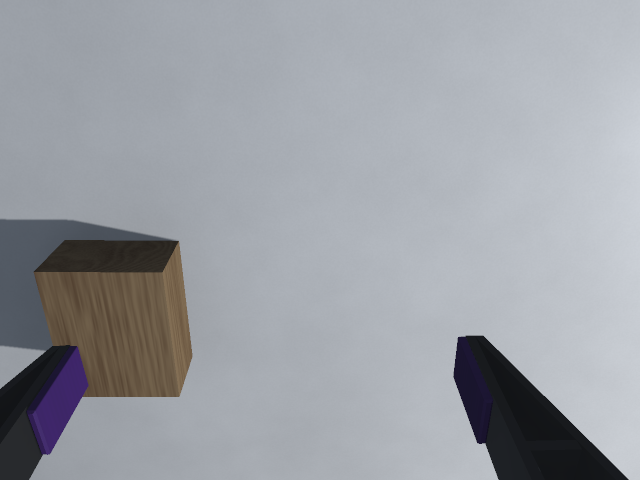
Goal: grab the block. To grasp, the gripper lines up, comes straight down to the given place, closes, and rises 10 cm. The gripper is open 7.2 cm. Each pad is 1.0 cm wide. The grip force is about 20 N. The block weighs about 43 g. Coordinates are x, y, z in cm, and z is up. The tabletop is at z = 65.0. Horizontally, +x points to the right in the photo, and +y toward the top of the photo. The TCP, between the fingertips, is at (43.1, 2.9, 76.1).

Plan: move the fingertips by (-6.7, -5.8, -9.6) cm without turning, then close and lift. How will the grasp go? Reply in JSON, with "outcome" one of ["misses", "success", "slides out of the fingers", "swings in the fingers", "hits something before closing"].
{"outcome": "success"}
